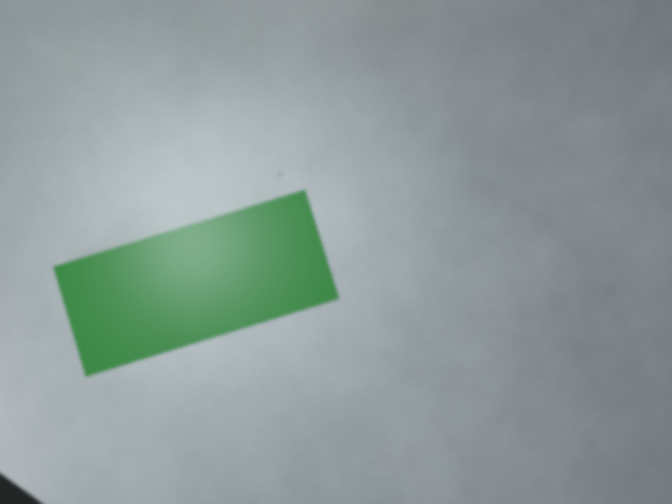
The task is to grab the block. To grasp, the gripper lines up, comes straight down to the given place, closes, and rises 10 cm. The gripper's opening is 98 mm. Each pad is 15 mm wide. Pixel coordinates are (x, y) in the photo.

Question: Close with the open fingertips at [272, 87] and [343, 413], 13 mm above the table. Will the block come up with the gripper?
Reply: Yes.
